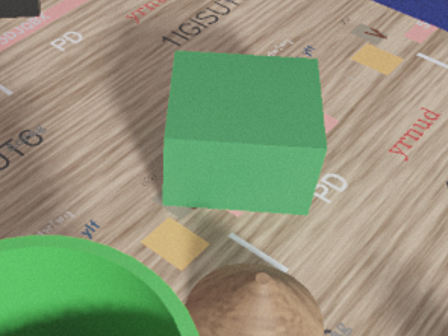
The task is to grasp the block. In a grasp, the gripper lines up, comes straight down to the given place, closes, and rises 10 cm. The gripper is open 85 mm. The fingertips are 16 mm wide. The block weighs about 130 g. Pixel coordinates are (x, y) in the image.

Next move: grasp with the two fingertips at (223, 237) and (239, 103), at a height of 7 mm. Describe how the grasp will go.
It's held firmly, and lifts cleanly.
